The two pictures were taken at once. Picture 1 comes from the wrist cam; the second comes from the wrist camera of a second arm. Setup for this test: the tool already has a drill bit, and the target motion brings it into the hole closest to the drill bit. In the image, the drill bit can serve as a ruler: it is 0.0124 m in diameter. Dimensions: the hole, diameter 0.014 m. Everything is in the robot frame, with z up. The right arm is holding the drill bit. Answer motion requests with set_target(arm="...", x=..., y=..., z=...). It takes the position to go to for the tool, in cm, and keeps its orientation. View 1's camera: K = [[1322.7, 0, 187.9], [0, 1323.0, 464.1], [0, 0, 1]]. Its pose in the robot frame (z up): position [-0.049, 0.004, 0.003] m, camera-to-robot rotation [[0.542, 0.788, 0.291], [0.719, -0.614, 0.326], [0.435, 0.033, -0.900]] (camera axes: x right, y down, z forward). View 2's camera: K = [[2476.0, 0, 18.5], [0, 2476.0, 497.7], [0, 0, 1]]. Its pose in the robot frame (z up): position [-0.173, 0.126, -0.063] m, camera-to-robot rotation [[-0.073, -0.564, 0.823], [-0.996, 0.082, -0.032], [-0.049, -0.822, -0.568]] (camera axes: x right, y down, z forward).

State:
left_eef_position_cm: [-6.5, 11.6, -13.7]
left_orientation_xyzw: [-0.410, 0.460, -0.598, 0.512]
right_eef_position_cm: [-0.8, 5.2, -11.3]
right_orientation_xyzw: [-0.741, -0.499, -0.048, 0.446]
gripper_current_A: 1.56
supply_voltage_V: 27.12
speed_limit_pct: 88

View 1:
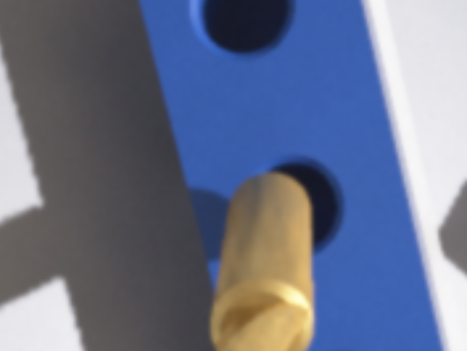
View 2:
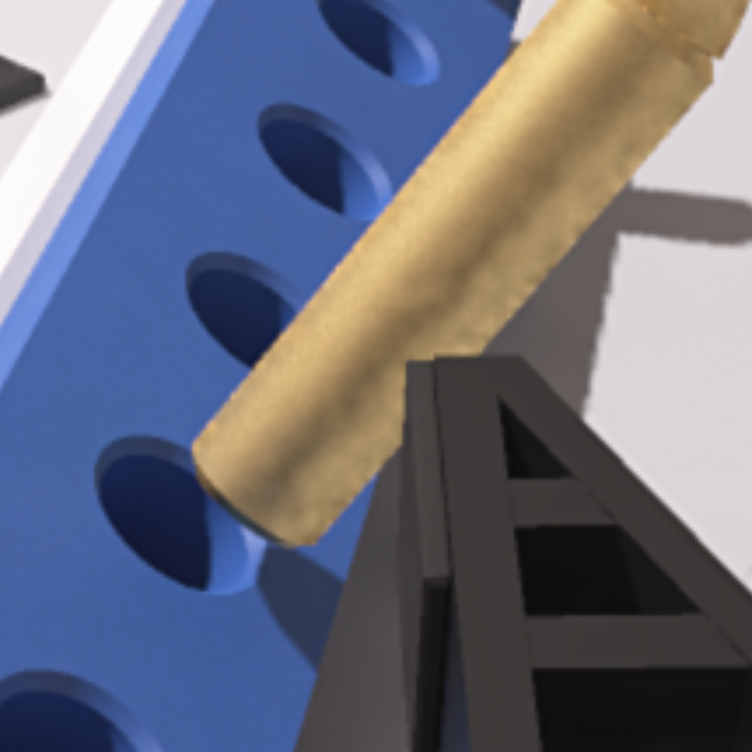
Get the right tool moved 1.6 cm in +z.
set_target(arm="right", x=-0.8, y=5.2, z=-9.7)
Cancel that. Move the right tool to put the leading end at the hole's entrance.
set_target(arm="right", x=-0.6, y=5.7, z=-11.5)
